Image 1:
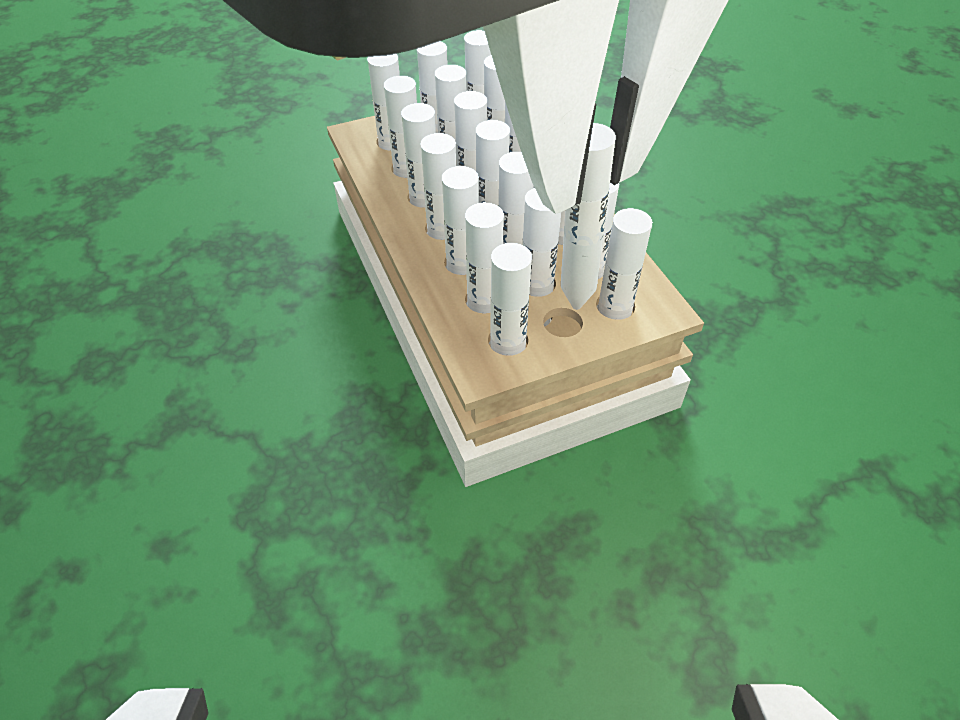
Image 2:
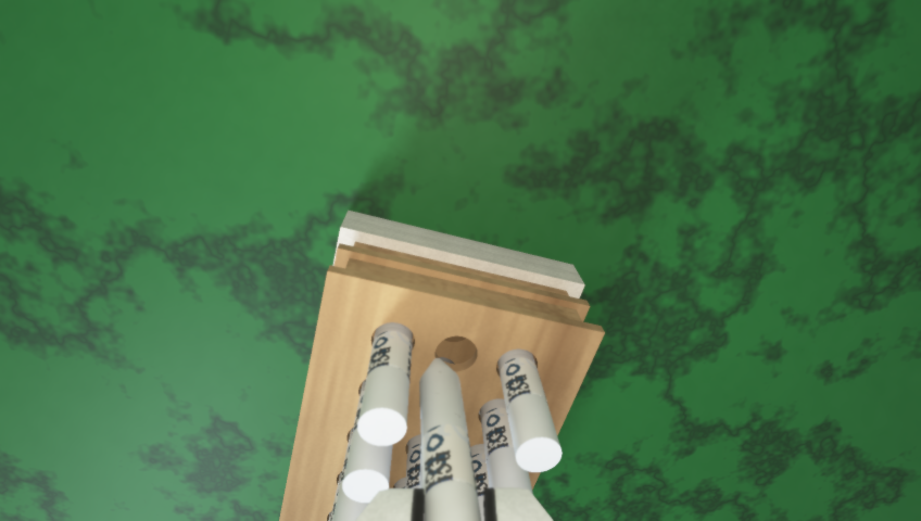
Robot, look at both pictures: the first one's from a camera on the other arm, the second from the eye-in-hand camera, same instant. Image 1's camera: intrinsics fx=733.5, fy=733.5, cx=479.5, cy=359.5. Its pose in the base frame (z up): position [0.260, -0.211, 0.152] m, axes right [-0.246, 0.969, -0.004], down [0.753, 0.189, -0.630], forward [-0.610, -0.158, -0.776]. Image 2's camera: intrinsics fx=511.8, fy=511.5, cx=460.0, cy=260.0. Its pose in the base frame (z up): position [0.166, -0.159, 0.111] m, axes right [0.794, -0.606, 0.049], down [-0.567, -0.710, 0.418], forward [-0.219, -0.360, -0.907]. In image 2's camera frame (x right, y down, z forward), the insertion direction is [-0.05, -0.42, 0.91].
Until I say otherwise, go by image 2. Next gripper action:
Tilt the held tube's tail end 2.9° to the left, pivoting on its tip. Shift the held tube 4.9 mm to the right. Then guide it straight in.
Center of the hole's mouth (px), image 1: [563, 322]
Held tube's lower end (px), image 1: [576, 306]
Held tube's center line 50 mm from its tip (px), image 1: [590, 158]
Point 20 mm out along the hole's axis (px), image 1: [569, 270]
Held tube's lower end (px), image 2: [437, 362]
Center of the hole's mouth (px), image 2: [456, 354]
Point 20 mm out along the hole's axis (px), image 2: [459, 406]
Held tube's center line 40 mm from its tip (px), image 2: [450, 491]
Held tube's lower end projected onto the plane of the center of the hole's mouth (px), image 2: [437, 355]
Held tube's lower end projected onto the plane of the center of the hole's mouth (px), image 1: [575, 313]

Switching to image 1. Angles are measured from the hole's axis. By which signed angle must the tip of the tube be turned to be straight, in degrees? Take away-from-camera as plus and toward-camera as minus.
-2.2°

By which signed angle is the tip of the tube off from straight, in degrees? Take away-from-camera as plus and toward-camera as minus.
+2.2°
